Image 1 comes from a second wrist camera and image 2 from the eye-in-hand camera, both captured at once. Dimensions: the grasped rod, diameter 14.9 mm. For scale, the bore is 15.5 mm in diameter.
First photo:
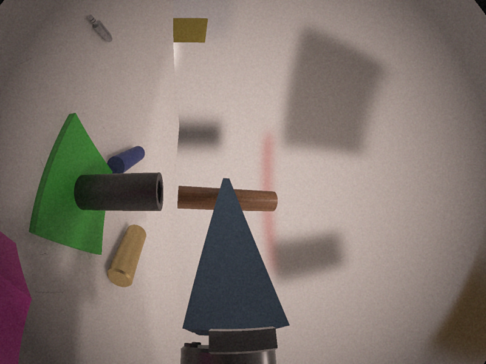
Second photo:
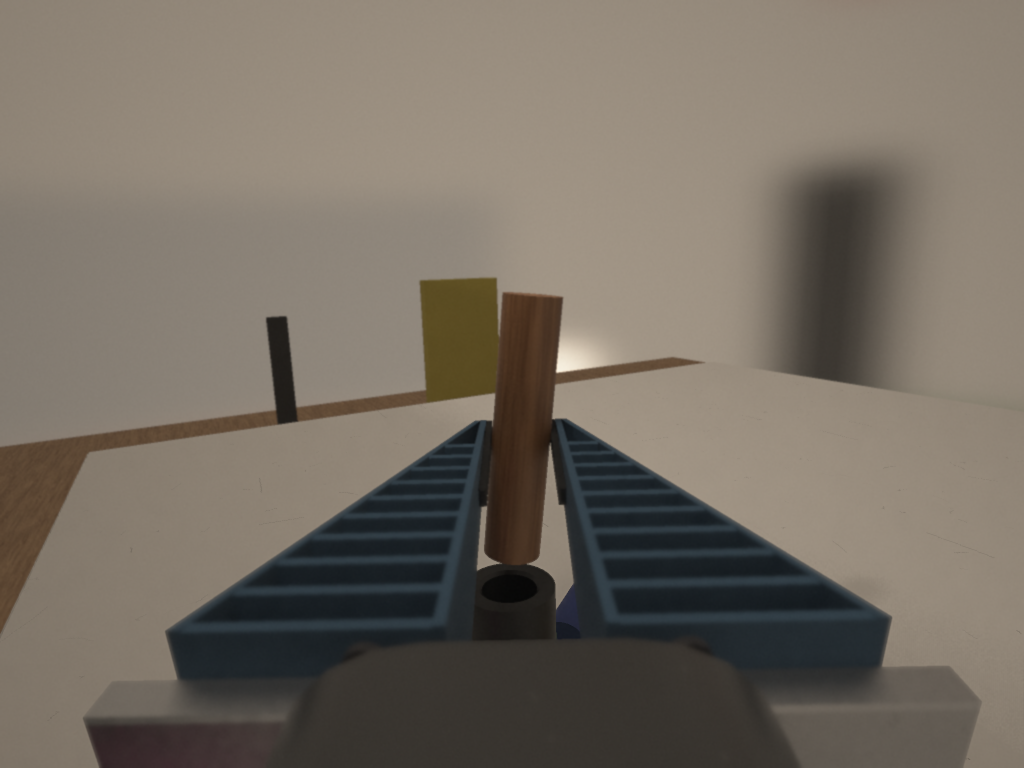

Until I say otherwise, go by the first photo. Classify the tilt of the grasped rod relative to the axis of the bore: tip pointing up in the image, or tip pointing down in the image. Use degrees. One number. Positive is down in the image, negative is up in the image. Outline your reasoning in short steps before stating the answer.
Tip at (178, 197)
50 mm back along its center line: (250, 200)
If it were straight, that would be at (252, 195)
The difference has a component of 4.9 px down in the image
At about 1.43 px/mm, that's 4.9 / 1.43 = 3.4 mm
Its back end leans asin(3.4 / 50) = 4° that way, so its tip points up in the image
=> -4
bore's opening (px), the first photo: (160, 191)
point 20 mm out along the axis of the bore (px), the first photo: (189, 191)
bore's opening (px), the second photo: (509, 585)
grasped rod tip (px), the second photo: (511, 551)
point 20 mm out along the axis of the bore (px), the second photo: (507, 518)
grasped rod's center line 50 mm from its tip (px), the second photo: (527, 366)
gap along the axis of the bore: 12.4 mm
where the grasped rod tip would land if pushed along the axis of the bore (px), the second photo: (513, 593)
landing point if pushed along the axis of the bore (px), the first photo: (159, 197)
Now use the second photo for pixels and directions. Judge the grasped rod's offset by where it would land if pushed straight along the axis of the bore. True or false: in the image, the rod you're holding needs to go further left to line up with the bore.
True
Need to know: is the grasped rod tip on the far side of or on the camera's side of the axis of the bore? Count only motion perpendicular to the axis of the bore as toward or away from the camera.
camera's side
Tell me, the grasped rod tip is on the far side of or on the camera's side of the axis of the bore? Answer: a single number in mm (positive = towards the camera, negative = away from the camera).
4.0
